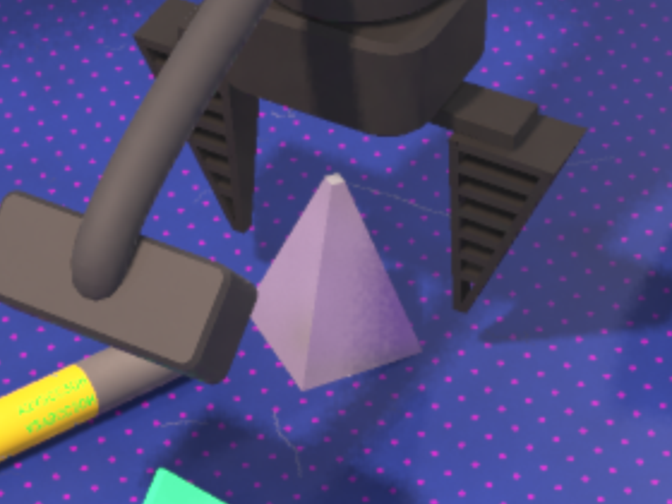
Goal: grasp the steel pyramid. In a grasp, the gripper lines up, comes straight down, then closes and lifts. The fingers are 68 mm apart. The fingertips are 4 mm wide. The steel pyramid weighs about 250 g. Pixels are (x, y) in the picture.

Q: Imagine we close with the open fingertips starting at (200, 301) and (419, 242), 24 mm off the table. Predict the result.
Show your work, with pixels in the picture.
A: Way in: clear.
The fingers overlap it by 33 mm from their tips.
Width at the pads: 23 mm
Once gripped, the pads press on it about 15° from head-on.
Weight: about 250 g
Center of mass: (333, 289), 1 mm horizontally from the middle of where it's gripped
The pads can hold that.
Answer: It's held firmly, and lifts cleanly.
